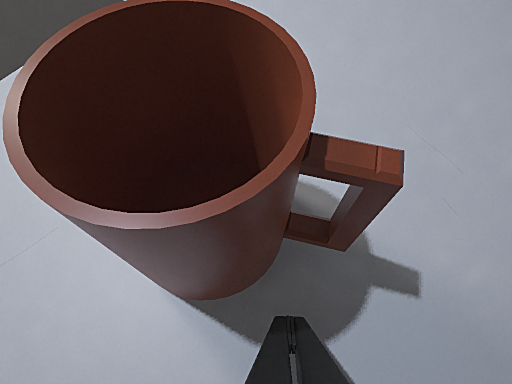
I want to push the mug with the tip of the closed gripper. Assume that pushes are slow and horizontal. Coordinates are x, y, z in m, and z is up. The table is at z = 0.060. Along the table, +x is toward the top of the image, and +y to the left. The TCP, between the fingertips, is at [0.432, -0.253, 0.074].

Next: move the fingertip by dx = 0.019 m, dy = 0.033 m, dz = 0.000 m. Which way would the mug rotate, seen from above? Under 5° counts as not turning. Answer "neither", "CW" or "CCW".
CW
